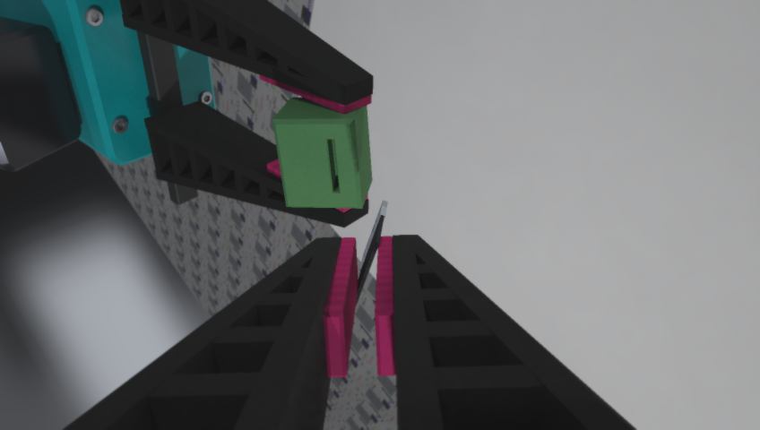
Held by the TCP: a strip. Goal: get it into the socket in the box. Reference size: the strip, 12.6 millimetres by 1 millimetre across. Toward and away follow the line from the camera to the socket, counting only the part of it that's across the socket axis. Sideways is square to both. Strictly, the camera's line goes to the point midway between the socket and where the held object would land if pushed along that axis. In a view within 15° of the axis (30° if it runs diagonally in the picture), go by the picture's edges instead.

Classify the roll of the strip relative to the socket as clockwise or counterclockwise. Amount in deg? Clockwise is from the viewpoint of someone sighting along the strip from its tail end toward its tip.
clockwise, 21°
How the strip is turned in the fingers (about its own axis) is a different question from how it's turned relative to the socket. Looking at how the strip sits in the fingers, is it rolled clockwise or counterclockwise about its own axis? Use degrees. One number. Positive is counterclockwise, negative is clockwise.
-21
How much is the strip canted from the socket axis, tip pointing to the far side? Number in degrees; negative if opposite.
14
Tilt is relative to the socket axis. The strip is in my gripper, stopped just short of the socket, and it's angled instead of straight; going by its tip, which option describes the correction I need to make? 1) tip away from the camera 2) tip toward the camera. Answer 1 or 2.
2
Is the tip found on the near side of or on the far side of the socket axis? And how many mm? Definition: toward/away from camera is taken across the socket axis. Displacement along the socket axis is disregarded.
far side, 1.9 mm
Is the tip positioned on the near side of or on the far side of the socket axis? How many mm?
far side, 1.9 mm
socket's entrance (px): (333, 166)
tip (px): (375, 228)
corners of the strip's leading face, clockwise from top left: (383, 199), (387, 201), (368, 255), (363, 253)
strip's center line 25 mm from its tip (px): (365, 276)
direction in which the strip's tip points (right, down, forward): [0.06, -0.30, 0.95]
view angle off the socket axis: 28°
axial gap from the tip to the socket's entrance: 14.7 mm
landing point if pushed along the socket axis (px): (385, 195)
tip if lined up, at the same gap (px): (317, 197)
